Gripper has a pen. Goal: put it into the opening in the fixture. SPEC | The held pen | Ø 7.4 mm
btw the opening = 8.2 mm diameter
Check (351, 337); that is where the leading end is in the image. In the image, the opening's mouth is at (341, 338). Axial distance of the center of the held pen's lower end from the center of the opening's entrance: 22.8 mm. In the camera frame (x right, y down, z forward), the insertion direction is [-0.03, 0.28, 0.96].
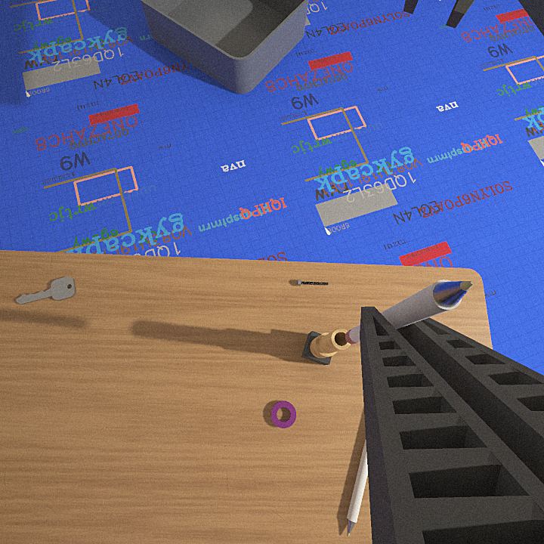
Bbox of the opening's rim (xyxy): [334, 331, 348, 345]
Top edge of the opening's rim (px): (340, 331)
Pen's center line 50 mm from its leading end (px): (380, 324)
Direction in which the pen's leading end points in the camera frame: [0.00, 0.28, 0.96]
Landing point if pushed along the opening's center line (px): (341, 341)
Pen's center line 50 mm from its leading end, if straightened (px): (384, 324)
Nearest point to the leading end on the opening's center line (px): (351, 334)
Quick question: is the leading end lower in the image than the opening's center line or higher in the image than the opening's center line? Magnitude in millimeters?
Lower, 1.3 mm
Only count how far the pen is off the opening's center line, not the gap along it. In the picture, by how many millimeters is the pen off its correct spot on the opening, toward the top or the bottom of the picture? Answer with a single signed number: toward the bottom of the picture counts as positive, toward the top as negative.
+1.3 mm
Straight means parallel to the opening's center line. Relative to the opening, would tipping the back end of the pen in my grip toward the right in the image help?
Yes
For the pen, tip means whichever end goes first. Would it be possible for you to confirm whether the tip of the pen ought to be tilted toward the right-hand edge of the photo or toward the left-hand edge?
It ought to be tilted toward the left-hand edge.
